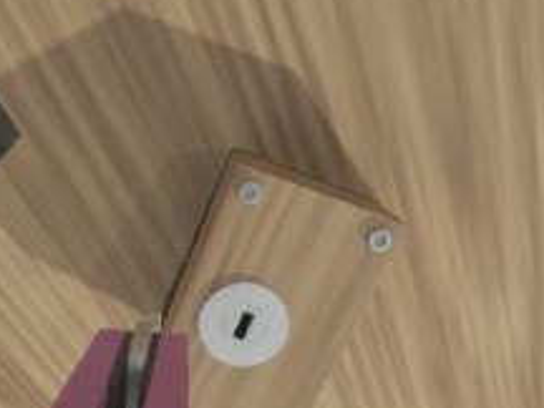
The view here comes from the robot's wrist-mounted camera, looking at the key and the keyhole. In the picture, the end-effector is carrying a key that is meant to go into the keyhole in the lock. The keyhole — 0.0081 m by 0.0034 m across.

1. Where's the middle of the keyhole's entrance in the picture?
[243, 325]
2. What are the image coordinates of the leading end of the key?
[155, 322]
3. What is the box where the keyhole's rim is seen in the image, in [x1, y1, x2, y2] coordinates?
[231, 310, 255, 340]
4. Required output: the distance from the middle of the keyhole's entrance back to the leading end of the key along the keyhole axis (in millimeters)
6.3 mm
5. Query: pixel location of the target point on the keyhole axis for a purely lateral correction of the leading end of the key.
[244, 333]
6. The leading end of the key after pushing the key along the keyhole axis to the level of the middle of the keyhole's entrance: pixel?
[157, 314]
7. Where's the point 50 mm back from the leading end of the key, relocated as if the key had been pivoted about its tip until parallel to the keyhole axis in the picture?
[139, 403]
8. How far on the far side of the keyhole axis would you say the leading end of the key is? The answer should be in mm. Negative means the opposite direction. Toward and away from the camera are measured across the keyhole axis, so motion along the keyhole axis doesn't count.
-2.9
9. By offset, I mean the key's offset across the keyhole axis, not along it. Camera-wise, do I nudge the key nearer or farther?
farther
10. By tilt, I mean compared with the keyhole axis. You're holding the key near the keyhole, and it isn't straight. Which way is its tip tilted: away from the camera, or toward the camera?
away
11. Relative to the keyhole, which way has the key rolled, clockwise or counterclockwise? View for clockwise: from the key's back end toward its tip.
Counterclockwise
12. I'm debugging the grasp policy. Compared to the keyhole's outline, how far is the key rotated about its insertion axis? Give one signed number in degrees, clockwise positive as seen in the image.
-17°
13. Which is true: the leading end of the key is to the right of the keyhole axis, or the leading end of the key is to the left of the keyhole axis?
Left
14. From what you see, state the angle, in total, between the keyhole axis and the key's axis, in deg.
2 deg
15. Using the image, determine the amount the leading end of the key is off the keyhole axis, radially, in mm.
24.0 mm
